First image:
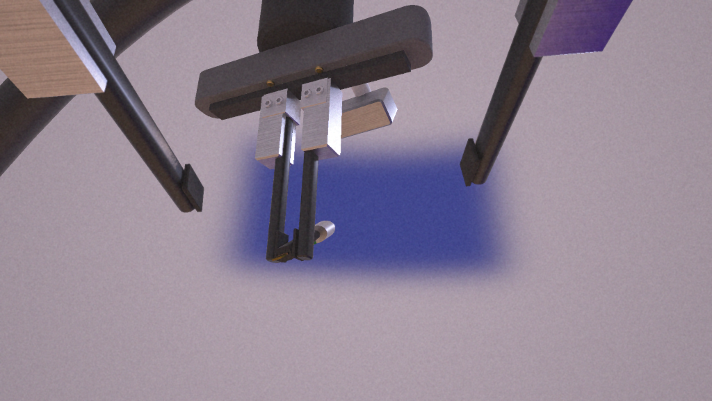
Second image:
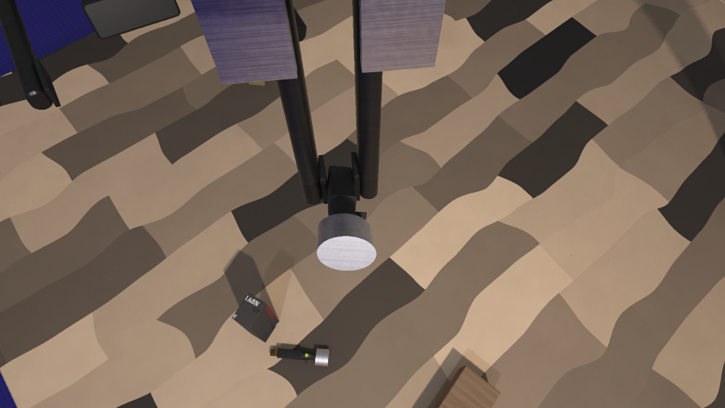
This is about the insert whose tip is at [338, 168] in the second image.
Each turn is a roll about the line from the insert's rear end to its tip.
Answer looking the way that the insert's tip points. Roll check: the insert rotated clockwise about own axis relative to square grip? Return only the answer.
yes

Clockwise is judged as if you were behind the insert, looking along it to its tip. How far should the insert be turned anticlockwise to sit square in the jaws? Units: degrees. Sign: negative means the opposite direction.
+11

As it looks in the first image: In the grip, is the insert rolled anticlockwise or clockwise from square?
anticlockwise

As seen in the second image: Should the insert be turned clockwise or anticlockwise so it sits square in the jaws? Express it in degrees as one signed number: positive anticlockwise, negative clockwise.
+11
